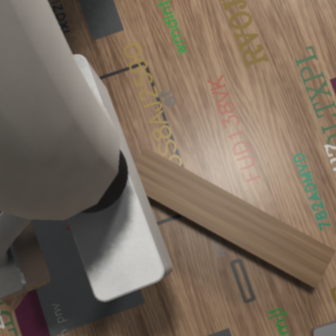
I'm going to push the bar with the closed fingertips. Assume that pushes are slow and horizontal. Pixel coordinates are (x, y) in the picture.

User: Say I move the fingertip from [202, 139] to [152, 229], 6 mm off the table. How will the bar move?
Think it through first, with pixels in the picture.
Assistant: In the picture, it goes mostly down.
The center of mass is at [228, 217].
The push's line passes left of the center of mass.
Pushing down, left of the center of mass, turns it counterclockwise.
Answer: It slides, and turns counterclockwise by about 35° (seen from above).
